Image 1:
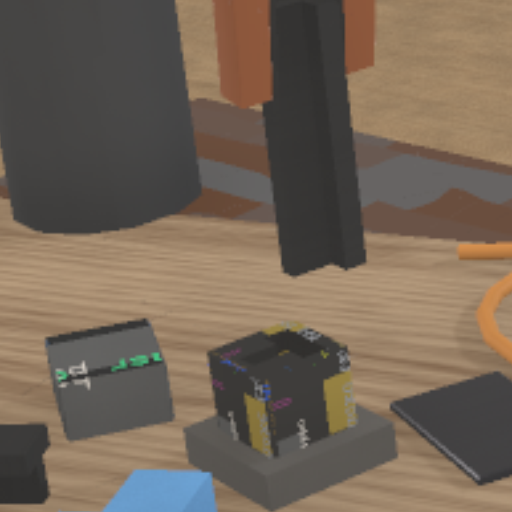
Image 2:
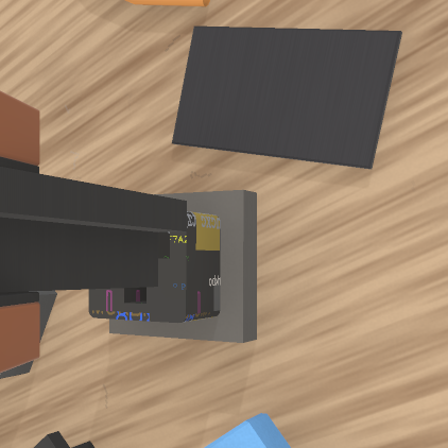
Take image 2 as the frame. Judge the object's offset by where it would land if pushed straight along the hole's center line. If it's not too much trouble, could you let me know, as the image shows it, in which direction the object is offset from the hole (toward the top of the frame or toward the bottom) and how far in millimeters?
Toward the top of the frame, 5.6 mm

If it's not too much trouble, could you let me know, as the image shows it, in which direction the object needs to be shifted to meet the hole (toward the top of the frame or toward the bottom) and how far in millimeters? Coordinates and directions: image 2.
Toward the bottom of the frame, 5.6 mm

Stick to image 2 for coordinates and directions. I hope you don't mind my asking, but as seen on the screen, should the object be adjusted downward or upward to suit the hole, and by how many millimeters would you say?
Downward, 5.6 mm

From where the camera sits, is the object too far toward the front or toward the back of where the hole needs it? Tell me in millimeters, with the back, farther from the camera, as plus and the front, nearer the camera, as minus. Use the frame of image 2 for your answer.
-18.9 mm

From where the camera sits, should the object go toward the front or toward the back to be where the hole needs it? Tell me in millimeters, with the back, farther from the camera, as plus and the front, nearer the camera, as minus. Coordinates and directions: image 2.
+18.9 mm
